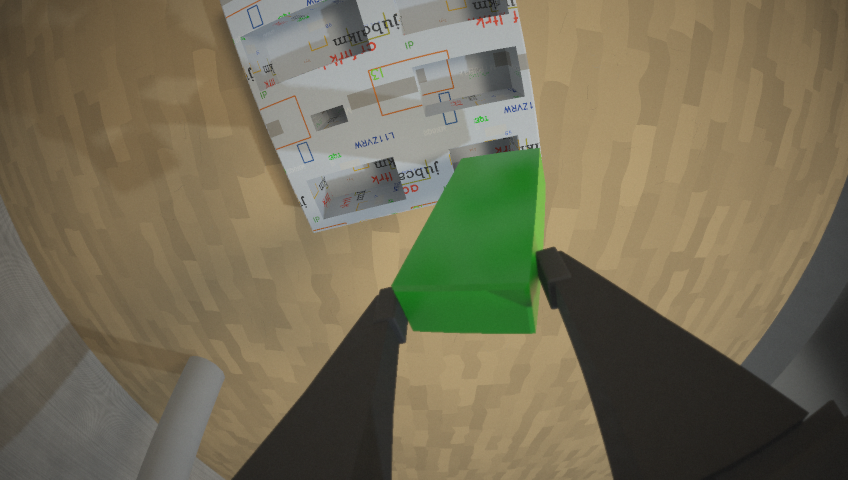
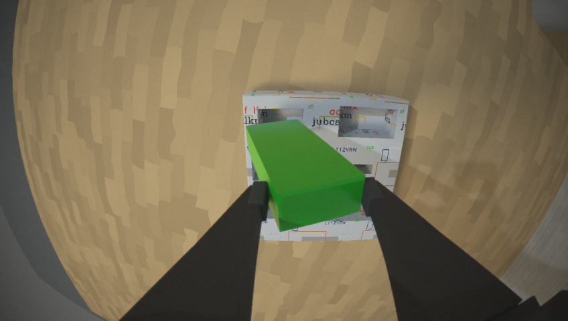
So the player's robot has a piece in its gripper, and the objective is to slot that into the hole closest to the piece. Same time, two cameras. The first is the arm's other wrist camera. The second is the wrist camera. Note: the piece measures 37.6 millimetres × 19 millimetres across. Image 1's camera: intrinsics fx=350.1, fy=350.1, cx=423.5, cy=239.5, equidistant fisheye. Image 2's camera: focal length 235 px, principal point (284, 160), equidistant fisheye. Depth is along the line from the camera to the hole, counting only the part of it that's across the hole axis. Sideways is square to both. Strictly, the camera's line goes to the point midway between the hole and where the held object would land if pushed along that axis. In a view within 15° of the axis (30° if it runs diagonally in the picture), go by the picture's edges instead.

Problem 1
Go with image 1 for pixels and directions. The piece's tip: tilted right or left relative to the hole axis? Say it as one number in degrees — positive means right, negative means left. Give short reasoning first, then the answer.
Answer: Tip at (504, 170)
50 mm back along its center line: (488, 228)
If it were straight, that would be at (531, 225)
The difference has a component of 40.6 px left
At about 2.79 px/mm, that's 40.6 / 2.79 = 14.6 mm
Its rear end leans asin(14.6 / 50) = 17° that way, so its tip points right
Answer: +17
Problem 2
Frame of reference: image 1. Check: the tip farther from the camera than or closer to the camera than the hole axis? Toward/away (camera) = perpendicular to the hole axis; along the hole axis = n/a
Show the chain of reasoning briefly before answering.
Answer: Image 1: tip at (504, 170), hole at (486, 158)
Image 2: tip at (272, 134), hole at (280, 120)
Let g be the gap along the axis, d the offset away from image 1's camera, and s the offset to the right in image 1
s ≈ 5.7 mm
In image 1 it looks 8.3 mm out along the axis: 0.39 g + 0.92 d - 0.03 s = 8.3
In image 2 it looks 11.1 mm out along the axis: 0.24 g - 0.87 d + 0.42 s = 11.1
Solving: g = 27.5 mm, d = -2.4 mm
Answer: closer
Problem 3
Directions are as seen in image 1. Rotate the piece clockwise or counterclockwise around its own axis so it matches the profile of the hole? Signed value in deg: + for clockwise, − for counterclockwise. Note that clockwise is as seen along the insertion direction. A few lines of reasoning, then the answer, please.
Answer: Across its tip, its midline runs from (469, 174) to (540, 165)
Matched to the hole, that would run from (468, 173) to (540, 167)
So it's rolled about 3° counterclockwise
Answer: +3
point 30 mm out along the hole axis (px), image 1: (496, 181)
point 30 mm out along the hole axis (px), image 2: (278, 130)
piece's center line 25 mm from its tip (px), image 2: (281, 146)
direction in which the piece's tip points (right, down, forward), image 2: [-0.27, -0.41, 0.87]
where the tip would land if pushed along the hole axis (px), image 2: (274, 124)
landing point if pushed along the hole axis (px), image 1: (493, 150)
